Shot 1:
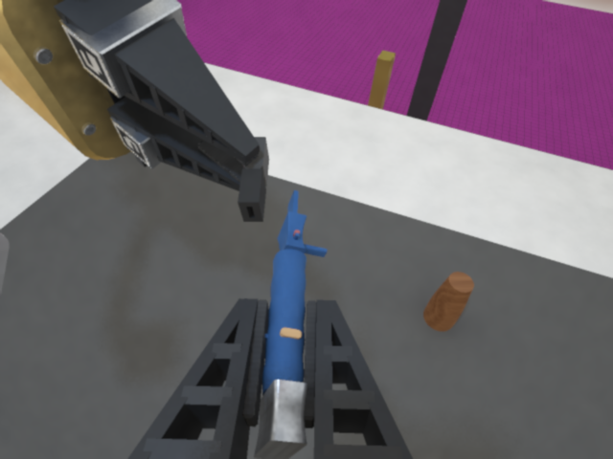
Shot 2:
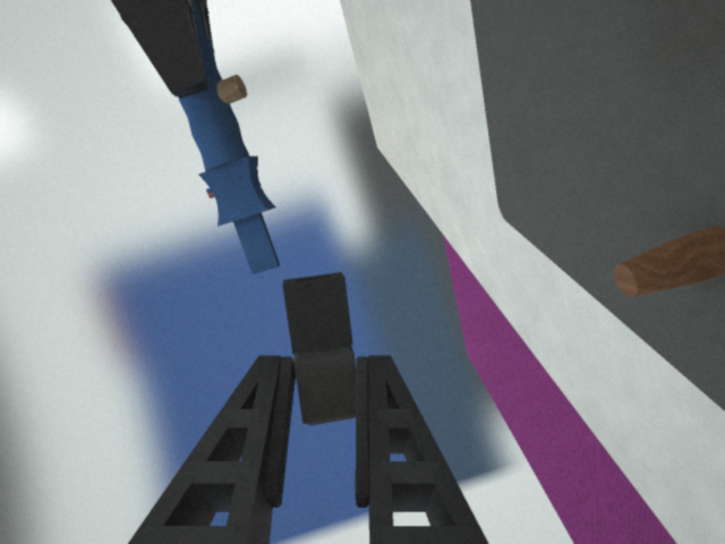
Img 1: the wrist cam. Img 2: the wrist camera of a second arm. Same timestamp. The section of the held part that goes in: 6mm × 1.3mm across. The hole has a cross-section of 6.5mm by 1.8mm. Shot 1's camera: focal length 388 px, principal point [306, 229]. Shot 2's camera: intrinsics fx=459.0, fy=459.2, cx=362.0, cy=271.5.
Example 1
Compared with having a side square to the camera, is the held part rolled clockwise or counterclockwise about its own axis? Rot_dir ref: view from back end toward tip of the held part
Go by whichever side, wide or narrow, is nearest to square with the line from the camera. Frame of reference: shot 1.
Clockwise

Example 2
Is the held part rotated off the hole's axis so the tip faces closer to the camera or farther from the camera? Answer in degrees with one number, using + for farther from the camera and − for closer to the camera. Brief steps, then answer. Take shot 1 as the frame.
If it were straight, the held part would be seen about 55° from end-on
It's seen about 44° from end-on
Its back end leans 55 - 44 = 11° closer to the camera, so its tip points farther from the camera
Answer: 11

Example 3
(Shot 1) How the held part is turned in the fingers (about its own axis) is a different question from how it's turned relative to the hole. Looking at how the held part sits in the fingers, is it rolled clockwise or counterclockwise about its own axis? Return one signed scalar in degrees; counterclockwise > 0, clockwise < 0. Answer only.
-19

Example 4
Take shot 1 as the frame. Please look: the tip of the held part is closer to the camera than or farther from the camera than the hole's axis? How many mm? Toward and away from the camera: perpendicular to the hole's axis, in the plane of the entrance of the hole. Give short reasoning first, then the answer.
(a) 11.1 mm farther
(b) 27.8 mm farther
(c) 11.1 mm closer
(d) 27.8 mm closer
Shot 1: tip at [293, 197], hole at [250, 212]
Shot 2: tip at [266, 270], hole at [313, 278]
Let g be the gap along the axis, d the offset away from shot 1's camera, and s the offset to the right in shot 1
s ≈ 11.9 mm
In shot 1 it looks -5.6 mm out along the axis: 0.85 g + 0.53 d - 0.03 s = -5.6
In shot 2 it looks -9.3 mm across the axis (right is positive): 0.99 d + 0.14 s = -9.3
Solving: g = 0.7 mm, d = -11.1 mm
Answer: c

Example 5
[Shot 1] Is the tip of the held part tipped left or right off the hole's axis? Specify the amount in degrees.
1° right

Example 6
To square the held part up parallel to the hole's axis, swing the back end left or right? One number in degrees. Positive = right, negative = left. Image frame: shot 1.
1

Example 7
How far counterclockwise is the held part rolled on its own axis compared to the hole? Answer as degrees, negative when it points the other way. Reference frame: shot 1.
-19

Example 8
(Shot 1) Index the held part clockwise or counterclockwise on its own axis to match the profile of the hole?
Counterclockwise
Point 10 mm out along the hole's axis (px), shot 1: [247, 241]
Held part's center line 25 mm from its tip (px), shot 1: [289, 270]
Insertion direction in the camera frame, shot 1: [0.03, -0.86, 0.50]
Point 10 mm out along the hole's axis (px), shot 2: [306, 223]
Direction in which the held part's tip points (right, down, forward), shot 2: [0.30, 0.94, 0.18]
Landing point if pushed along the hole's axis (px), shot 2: [267, 273]
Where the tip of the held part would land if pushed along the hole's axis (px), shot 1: [293, 195]

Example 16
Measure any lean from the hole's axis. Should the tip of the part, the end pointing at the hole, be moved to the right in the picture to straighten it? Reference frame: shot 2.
No

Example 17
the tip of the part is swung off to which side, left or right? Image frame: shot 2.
right
